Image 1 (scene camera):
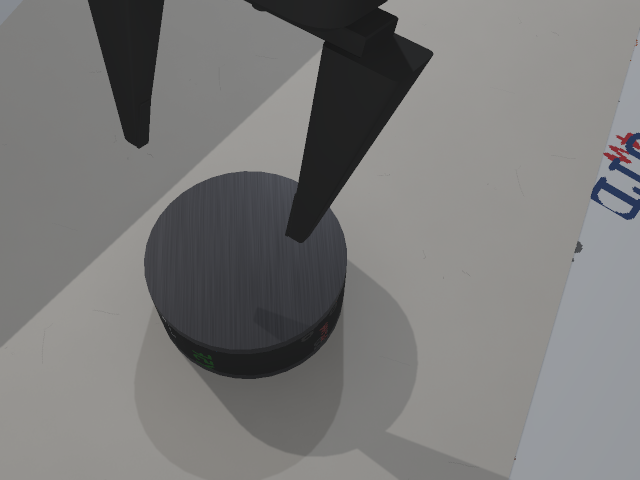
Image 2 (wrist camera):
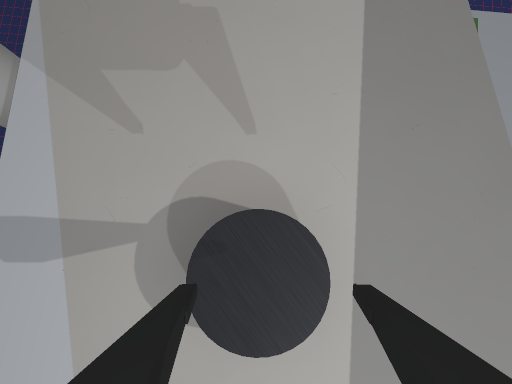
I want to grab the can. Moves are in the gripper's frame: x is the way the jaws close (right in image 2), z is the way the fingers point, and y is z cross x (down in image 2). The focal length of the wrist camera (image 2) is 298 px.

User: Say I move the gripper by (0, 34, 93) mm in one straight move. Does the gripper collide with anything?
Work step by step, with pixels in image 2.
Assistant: Path of the gripper's tip: (275, 288) to (264, 263)
Height above the table: 87 mm to -13 mm
After 52 mm, a finger hits the can at (323, 276).
Answer: Yes
